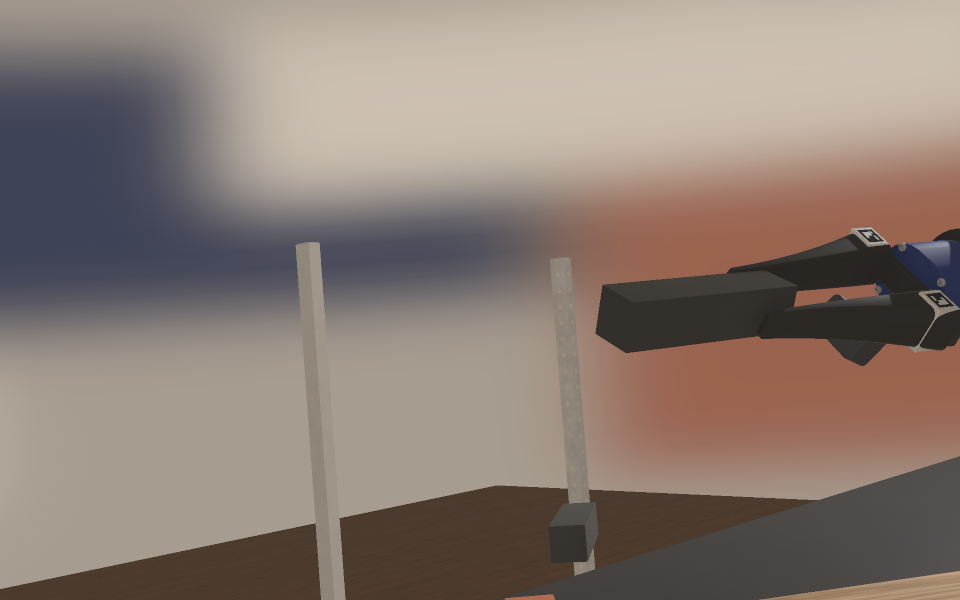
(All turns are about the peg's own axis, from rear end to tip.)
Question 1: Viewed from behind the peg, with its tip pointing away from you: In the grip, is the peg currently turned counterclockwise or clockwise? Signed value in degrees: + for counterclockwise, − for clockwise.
-19
